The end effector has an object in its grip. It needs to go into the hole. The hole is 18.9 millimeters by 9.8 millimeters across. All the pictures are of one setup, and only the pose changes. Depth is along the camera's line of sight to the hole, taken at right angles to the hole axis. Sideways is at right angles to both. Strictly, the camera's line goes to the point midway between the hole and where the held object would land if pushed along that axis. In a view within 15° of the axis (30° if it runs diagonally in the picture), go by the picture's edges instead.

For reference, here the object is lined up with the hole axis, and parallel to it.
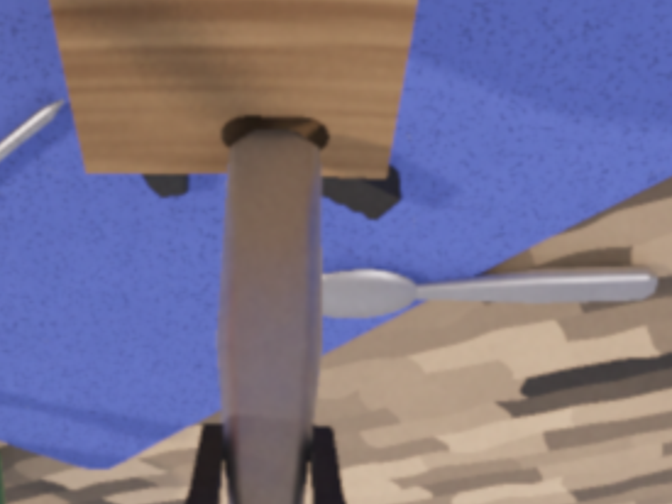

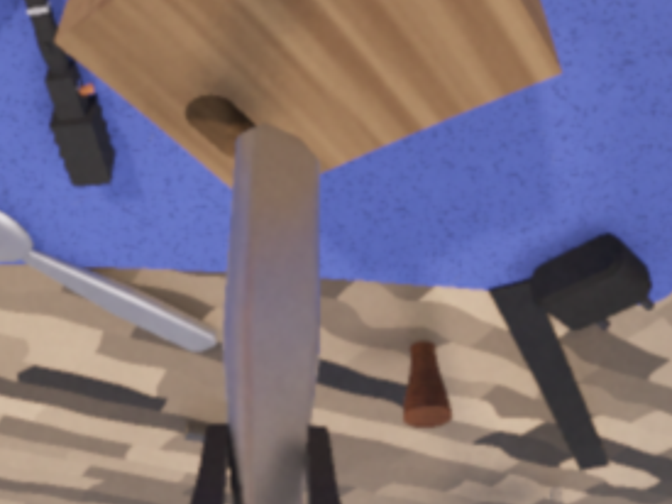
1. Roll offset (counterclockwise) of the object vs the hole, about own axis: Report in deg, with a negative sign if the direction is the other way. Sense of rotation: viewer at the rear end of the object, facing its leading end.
22

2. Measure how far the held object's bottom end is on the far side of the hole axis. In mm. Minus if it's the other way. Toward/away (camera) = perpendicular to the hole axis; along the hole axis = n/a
-7

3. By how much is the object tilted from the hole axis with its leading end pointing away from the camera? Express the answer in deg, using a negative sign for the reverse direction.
0

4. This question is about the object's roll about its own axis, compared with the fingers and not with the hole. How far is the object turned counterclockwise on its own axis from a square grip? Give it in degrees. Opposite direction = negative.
-31
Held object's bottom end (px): (278, 137)
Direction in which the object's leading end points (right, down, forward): [0.02, -0.91, 0.42]
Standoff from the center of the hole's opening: 9 mm

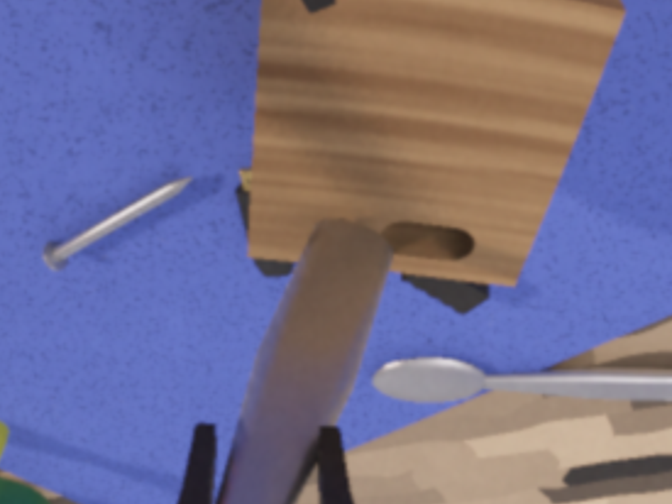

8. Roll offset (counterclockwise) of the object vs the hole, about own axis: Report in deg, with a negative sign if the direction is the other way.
-11

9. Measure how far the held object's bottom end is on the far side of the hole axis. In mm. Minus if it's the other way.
-6

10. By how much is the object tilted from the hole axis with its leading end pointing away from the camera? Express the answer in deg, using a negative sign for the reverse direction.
16

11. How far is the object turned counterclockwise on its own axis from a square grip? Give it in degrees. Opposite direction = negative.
-15
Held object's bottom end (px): (357, 232)
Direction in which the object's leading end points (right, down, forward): [0.24, -0.68, 0.69]
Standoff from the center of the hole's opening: 3 mm

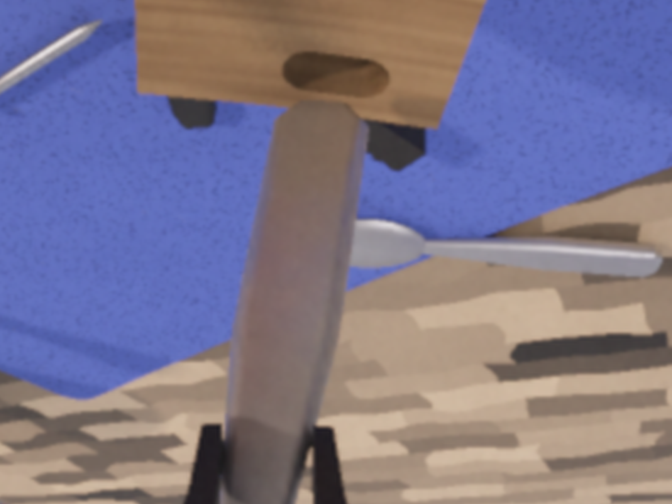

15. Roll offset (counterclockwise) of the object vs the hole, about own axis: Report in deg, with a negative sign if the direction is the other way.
13

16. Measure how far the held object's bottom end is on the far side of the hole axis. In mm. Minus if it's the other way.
-2

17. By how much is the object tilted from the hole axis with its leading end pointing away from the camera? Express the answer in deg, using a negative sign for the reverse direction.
-5

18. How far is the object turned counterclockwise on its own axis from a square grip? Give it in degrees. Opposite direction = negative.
9
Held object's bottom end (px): (324, 108)
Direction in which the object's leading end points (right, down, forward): [0.15, -0.95, 0.28]
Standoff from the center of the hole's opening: 10 mm

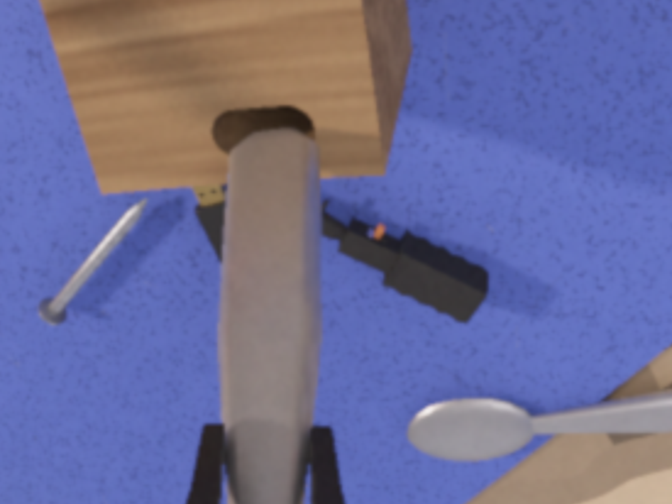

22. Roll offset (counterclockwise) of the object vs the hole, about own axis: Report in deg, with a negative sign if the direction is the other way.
-1

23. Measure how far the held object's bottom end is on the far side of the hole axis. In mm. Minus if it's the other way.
-1

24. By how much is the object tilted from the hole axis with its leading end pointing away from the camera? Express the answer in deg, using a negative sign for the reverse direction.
-13

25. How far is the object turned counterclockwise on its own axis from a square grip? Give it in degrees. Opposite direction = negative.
12
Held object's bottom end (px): (274, 137)
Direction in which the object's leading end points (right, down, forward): [0.01, -0.91, 0.42]
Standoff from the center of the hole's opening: 3 mm

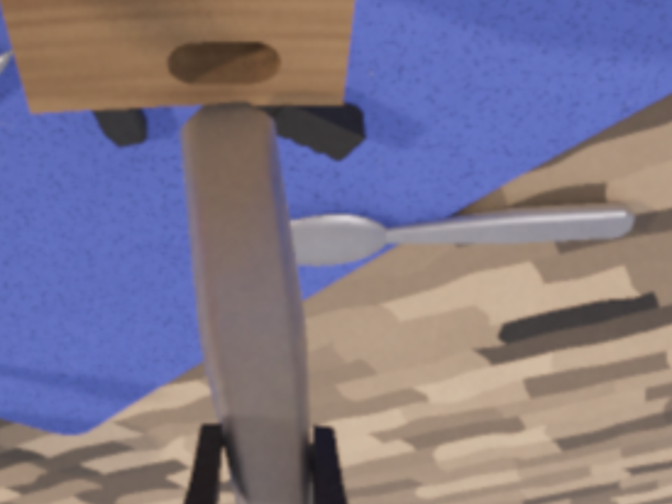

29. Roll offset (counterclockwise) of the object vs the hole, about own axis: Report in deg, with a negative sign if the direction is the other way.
0

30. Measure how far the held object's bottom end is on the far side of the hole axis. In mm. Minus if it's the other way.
5

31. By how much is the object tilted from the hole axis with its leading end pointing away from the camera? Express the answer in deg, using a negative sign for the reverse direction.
-5

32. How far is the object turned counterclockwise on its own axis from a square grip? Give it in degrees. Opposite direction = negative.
-1
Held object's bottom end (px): (224, 110)
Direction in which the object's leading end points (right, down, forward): [-0.13, -0.95, 0.29]
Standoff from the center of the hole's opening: 6 mm

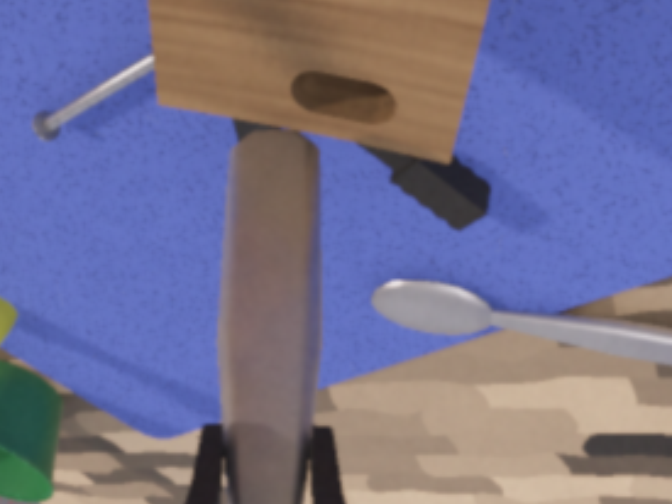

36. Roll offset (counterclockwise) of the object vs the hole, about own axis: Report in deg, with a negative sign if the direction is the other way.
7

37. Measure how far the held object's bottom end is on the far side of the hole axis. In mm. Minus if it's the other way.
7

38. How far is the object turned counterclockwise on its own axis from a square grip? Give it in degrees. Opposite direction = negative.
7
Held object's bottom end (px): (275, 137)
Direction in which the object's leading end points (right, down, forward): [0.01, -0.91, 0.42]
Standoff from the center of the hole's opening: 8 mm

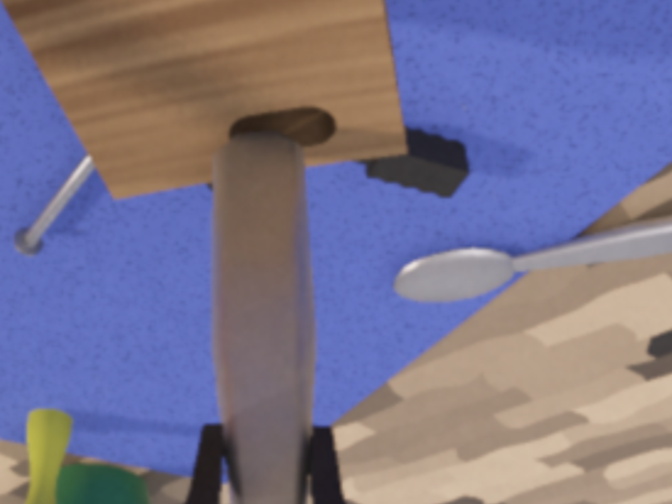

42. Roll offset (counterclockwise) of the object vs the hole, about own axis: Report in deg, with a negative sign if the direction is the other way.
-8

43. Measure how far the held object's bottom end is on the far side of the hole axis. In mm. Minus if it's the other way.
2

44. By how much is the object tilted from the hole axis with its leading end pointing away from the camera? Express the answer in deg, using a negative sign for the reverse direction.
0

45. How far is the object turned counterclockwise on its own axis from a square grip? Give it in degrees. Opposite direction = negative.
6
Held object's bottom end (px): (257, 139)
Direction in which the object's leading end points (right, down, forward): [-0.04, -0.90, 0.42]
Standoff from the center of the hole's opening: 0 mm
